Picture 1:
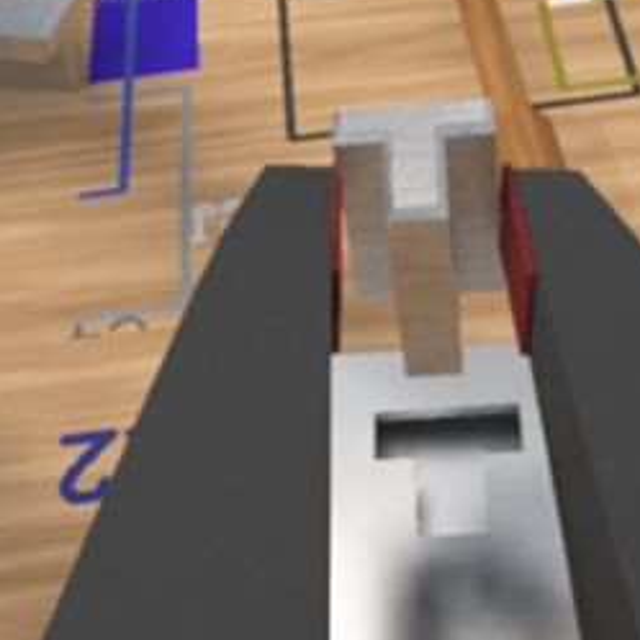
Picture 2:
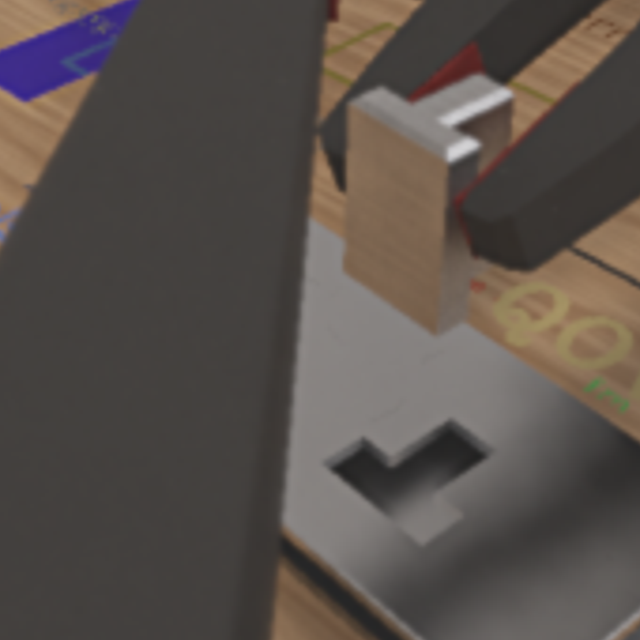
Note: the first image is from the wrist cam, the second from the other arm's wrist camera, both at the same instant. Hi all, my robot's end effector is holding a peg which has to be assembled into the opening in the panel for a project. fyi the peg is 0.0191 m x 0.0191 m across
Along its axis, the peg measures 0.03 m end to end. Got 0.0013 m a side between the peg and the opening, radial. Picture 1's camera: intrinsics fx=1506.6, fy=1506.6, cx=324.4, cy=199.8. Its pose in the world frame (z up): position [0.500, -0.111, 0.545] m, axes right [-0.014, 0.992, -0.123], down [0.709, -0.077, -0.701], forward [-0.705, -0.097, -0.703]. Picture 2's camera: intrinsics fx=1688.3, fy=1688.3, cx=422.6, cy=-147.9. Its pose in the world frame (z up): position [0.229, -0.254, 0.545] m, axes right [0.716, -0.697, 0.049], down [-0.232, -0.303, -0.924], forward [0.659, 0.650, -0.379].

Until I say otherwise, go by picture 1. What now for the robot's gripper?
It's lined up and straight, so slide it straight in.
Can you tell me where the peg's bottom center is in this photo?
[432, 322]
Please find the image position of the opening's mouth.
[449, 468]
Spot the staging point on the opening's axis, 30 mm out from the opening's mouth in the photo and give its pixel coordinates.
[434, 336]
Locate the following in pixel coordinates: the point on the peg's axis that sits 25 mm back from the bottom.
[416, 183]
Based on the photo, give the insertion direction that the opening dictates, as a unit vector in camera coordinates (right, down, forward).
[0.12, 0.70, 0.70]
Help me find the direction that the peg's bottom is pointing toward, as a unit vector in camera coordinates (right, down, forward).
[0.12, 0.70, 0.70]
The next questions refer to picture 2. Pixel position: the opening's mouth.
[423, 467]
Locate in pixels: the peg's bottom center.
[437, 282]
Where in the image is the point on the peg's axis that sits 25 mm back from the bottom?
[446, 131]
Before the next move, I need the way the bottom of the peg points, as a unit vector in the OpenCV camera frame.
[-0.05, 0.92, 0.38]
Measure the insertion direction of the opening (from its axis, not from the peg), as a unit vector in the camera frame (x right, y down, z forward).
[-0.05, 0.92, 0.38]
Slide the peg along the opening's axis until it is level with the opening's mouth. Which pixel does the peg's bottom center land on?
[425, 466]
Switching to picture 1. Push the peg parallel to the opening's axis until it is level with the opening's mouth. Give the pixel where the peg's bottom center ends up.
[449, 471]
